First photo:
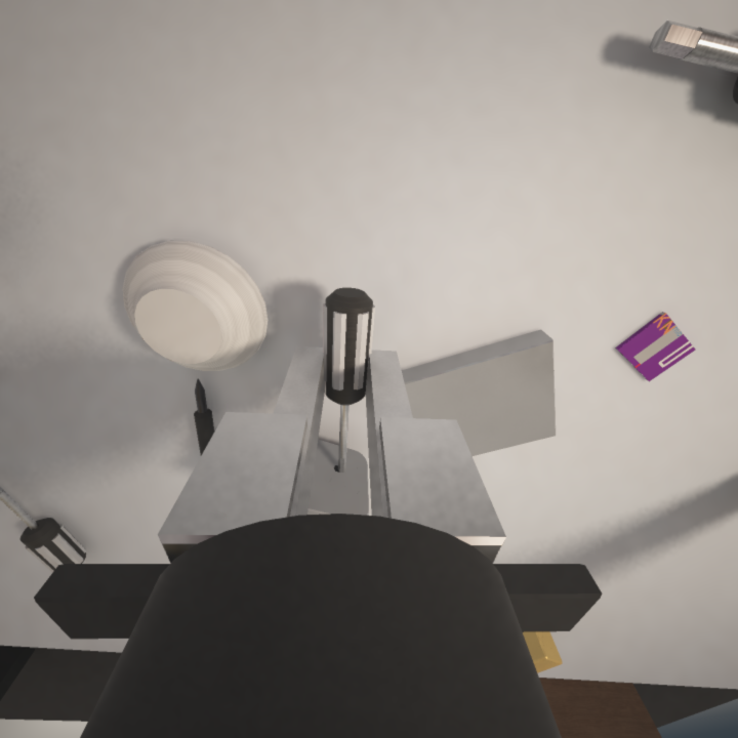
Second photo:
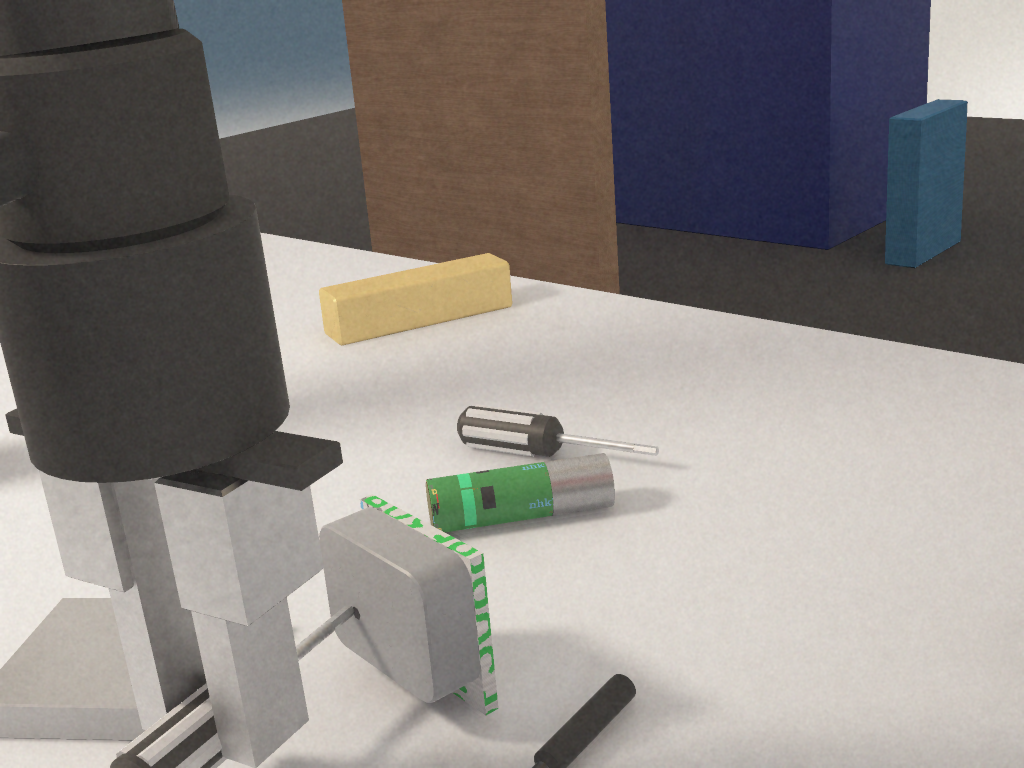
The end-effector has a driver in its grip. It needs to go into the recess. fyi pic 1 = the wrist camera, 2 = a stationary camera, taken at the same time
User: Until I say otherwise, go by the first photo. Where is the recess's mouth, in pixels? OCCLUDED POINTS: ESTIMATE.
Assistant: (337, 468)
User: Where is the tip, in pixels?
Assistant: (341, 470)
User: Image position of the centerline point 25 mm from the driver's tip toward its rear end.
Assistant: (343, 432)
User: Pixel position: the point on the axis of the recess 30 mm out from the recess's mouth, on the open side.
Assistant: (361, 427)
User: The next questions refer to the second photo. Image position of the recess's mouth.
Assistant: (356, 613)
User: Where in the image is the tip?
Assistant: (350, 609)
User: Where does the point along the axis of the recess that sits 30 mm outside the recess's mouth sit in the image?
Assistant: (269, 653)
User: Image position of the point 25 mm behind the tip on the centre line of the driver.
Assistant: (297, 653)
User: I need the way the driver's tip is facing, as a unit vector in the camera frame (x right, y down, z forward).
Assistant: [0.50, -0.36, 0.79]
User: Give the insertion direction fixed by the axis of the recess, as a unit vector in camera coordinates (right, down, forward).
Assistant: [0.77, -0.29, 0.58]
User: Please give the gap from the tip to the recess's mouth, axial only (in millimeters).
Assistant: 0.7
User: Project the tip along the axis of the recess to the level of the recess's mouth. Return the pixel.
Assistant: (352, 608)
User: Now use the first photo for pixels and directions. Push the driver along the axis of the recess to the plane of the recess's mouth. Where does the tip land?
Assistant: (341, 471)
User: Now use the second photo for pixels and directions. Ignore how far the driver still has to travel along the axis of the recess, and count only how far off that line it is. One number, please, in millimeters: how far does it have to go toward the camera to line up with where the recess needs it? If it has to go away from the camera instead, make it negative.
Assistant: +1.3 mm
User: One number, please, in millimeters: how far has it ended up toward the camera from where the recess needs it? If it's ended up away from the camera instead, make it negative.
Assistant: -1.3 mm
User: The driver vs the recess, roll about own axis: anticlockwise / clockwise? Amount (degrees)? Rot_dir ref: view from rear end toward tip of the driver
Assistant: Can't tell exactly from this view: probably between 27.0° clockwise and 10.0° anticlockwise. I'd look again from closer, or from another side.
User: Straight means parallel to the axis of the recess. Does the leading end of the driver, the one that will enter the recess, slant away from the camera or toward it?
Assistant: away
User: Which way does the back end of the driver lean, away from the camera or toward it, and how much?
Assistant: Toward the camera, 16.3 degrees.
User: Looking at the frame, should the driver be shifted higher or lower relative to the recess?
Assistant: Lower
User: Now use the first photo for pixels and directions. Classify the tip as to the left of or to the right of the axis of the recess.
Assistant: Right
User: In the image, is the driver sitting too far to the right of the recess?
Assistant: Yes
